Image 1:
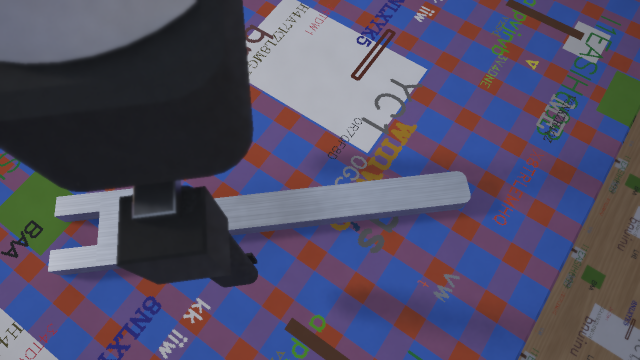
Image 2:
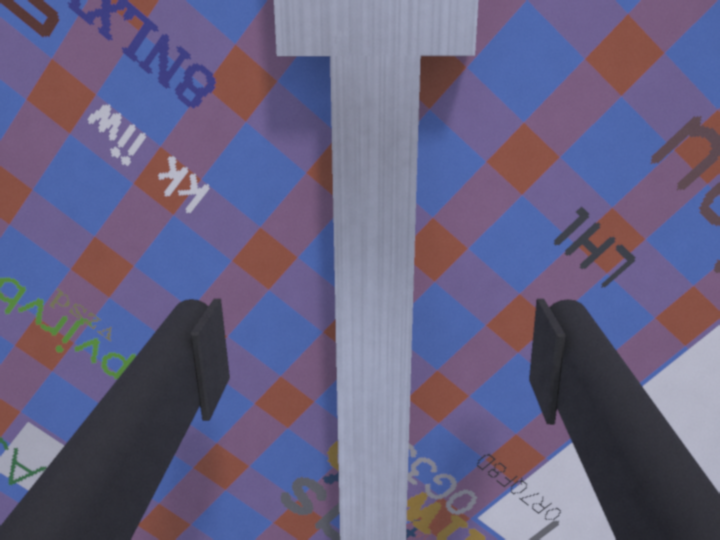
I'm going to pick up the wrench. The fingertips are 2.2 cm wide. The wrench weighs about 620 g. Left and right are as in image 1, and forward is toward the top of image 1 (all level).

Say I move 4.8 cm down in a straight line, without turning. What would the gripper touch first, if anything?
The table
